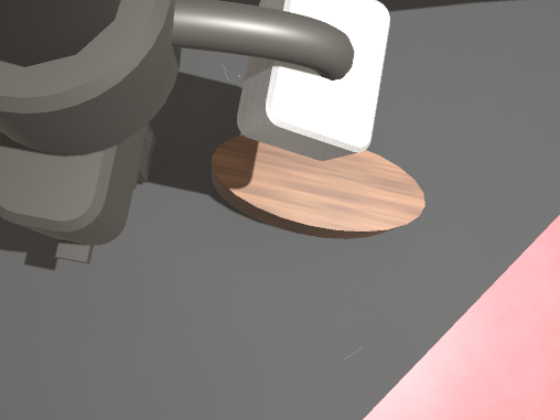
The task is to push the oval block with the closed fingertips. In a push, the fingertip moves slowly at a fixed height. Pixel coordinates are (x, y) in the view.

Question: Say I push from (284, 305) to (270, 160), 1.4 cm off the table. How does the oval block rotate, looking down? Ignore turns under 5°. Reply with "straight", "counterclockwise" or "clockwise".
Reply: clockwise
